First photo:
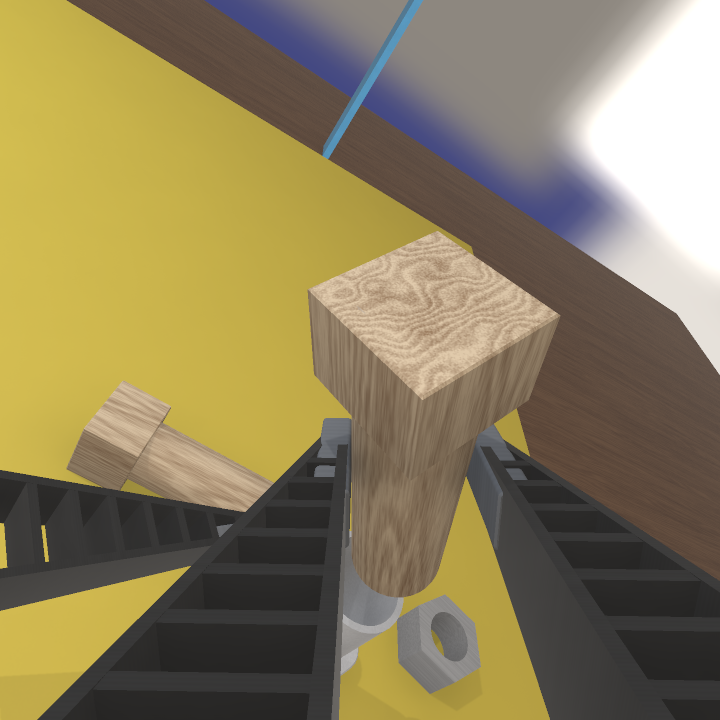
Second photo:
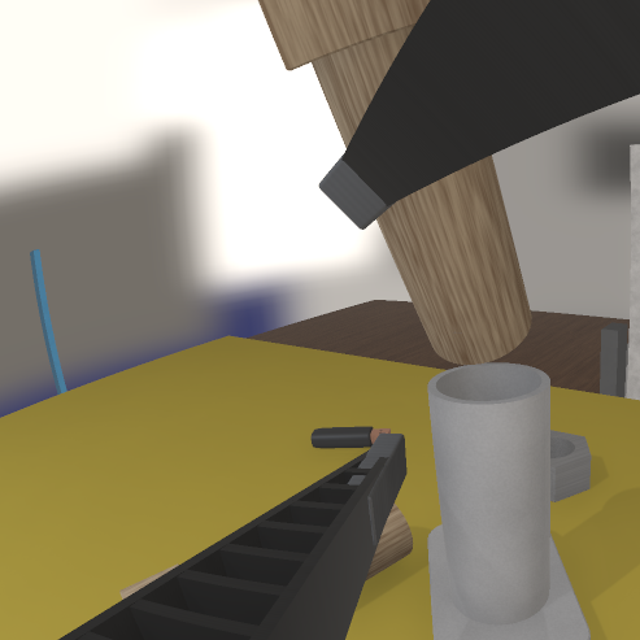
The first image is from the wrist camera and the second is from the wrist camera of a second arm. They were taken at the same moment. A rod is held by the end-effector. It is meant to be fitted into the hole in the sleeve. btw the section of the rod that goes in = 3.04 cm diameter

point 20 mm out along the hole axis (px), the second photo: (485, 313)

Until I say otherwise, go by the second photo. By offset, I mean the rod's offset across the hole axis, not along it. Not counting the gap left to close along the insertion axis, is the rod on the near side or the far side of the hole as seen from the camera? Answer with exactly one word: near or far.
far
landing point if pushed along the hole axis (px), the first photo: (371, 569)
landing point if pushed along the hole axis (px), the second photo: (482, 375)
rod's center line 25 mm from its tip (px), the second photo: (457, 257)
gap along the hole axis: 15 mm
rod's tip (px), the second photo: (480, 325)

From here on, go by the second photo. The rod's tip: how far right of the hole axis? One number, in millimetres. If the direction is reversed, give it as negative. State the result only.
-2

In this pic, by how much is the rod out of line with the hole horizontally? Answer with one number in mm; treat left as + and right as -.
+2 mm
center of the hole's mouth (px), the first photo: (362, 579)

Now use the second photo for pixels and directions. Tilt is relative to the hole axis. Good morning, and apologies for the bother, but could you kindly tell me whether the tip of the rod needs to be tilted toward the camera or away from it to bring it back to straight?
Toward

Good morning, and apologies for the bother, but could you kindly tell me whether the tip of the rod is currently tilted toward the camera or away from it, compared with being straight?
Away
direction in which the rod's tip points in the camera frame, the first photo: [-0.01, 0.68, 0.73]
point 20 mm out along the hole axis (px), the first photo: (394, 555)

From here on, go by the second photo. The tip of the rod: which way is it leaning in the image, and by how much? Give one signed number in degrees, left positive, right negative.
-11.8°
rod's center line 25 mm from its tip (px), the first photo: (400, 517)
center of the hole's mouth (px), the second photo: (488, 381)
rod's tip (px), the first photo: (395, 551)
